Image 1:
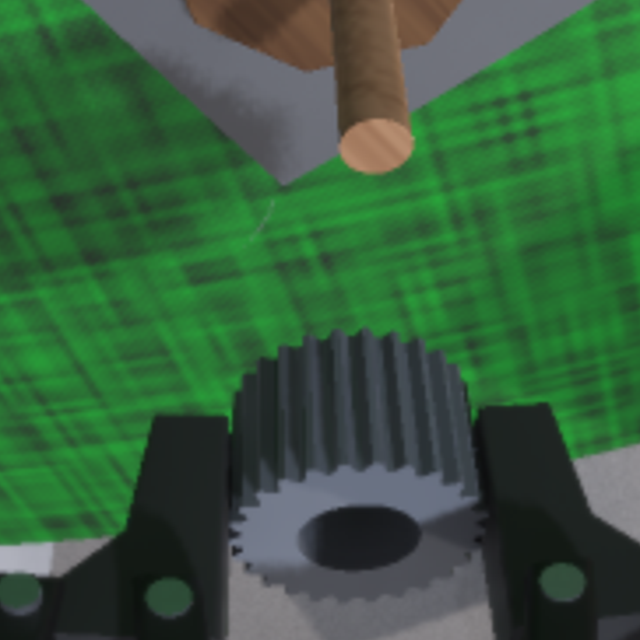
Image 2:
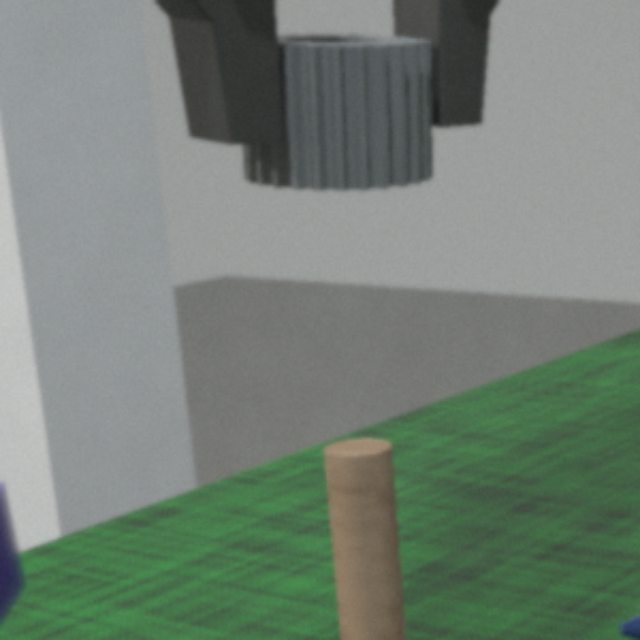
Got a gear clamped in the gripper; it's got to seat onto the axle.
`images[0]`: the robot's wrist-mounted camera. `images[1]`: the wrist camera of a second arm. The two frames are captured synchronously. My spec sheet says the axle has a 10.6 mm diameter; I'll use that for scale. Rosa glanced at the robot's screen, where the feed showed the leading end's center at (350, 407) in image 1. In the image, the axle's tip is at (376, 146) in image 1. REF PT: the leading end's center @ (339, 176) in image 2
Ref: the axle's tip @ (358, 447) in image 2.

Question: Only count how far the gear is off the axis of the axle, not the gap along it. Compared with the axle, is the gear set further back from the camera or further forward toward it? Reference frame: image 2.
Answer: Further back

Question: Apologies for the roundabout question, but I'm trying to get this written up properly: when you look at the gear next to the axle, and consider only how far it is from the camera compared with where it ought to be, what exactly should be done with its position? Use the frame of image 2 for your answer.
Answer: Move it closer to the camera

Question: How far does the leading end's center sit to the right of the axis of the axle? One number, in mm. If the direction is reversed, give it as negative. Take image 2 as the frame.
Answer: 0.5

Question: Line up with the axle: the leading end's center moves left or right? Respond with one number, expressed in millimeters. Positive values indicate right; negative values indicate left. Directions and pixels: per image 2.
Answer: -0.5

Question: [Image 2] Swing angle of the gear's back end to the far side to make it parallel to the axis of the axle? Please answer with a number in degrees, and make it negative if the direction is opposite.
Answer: 4

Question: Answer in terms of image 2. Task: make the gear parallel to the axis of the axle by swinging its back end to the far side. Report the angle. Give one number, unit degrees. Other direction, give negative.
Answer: 4

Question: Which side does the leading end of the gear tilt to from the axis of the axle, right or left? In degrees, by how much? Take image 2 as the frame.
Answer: 2° left

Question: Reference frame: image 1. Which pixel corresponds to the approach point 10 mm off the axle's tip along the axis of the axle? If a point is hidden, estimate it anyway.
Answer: (381, 194)

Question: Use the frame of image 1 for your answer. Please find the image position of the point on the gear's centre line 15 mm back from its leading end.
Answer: (356, 501)

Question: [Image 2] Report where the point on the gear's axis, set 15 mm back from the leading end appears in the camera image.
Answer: (335, 77)

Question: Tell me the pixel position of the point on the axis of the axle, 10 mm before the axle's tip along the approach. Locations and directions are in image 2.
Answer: (353, 385)

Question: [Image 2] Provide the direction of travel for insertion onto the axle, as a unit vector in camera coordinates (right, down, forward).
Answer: [0.04, 0.95, 0.30]

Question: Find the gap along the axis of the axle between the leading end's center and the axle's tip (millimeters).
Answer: 41.3

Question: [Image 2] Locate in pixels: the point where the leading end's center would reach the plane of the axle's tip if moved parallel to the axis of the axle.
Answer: (360, 433)

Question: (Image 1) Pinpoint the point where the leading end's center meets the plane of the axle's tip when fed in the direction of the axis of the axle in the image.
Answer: (337, 184)
